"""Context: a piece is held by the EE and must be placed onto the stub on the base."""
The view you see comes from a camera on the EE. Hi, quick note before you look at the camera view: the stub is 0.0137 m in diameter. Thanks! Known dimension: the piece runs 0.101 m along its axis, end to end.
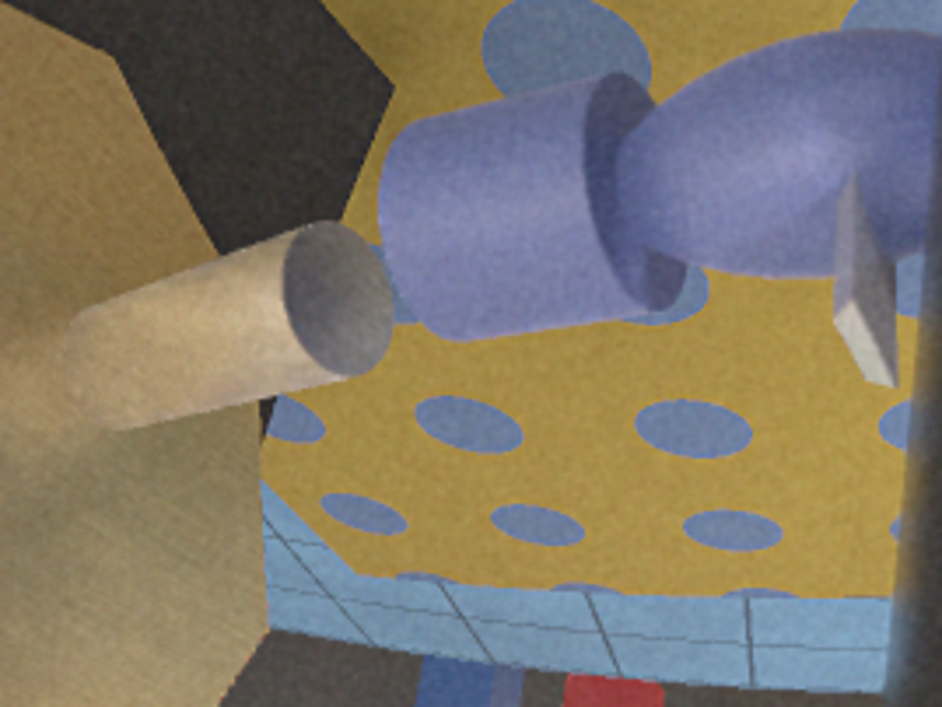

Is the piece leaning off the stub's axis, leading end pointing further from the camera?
no
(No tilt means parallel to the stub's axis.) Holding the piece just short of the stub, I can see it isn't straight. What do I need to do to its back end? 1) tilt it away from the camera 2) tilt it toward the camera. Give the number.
2
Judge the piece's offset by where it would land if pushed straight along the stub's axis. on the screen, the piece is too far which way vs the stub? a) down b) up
b
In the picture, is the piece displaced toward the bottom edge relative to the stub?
No
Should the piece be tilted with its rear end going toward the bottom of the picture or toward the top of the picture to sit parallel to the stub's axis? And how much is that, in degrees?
up, 5°
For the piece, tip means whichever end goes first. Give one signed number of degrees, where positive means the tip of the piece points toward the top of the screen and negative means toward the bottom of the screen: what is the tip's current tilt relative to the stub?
5
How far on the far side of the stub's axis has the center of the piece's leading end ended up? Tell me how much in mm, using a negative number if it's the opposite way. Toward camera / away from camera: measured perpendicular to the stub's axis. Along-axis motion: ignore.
+3.5
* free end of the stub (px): (339, 298)
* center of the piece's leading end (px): (444, 229)
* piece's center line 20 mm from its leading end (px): (657, 187)
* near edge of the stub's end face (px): (286, 316)
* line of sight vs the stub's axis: 45°
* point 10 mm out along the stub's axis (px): (421, 273)
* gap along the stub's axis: 11.0 mm
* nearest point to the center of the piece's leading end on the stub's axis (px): (429, 271)
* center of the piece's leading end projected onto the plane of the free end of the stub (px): (355, 258)
